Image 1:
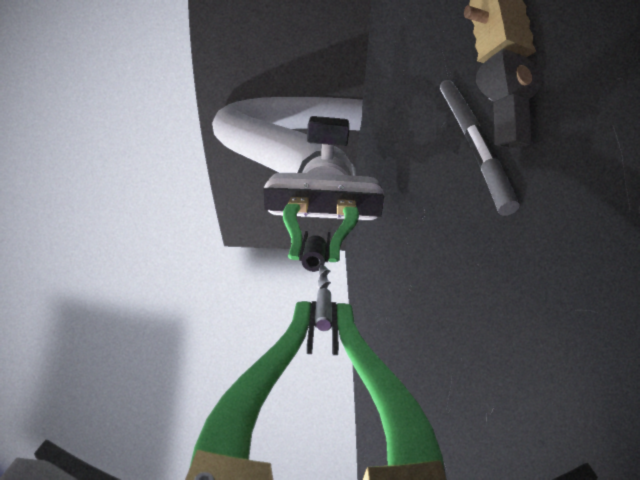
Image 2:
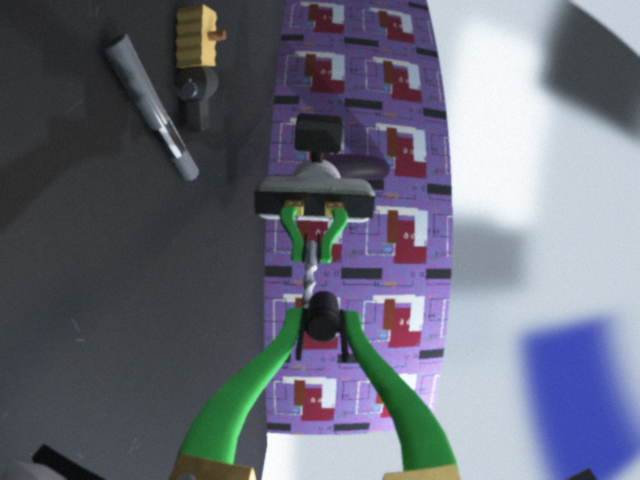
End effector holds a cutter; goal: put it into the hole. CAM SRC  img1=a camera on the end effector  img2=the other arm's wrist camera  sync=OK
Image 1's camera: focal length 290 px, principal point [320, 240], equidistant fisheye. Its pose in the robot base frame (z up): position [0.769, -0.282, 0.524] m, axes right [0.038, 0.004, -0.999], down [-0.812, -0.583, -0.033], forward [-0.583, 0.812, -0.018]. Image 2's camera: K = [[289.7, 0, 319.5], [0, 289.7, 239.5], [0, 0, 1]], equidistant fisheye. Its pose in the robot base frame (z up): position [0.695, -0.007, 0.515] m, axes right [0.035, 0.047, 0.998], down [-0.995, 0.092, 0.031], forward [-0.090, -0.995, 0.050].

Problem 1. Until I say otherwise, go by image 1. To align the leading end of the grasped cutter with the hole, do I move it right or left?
left

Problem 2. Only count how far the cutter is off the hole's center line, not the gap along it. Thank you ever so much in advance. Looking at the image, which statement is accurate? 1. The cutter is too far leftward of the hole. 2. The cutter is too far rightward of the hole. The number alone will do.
2

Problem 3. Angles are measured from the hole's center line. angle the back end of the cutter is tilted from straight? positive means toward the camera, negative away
+14°

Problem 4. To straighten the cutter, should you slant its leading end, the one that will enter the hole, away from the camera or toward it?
toward

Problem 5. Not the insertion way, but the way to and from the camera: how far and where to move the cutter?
2.4 mm closer to the camera

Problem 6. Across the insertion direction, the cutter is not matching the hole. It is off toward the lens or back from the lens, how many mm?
Back from the lens, 2.4 mm.
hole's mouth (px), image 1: [313, 262]
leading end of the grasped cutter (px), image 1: [324, 268]
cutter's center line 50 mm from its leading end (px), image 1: [323, 305]
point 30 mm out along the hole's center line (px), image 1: [308, 291]
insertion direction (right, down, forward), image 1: [0.06, -0.46, 0.88]
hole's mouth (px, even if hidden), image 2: [323, 304]
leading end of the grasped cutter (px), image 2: [308, 306]
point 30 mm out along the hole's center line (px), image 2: [324, 282]
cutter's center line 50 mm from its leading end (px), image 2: [311, 257]
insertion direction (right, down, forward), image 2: [-0.02, 0.22, -0.97]
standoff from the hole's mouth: 2.5 mm
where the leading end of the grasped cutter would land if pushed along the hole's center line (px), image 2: [307, 309]
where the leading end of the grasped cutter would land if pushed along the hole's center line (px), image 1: [325, 266]

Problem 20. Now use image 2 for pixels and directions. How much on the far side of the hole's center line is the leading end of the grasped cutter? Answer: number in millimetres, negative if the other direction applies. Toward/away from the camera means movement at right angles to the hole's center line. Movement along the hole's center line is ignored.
+3.2
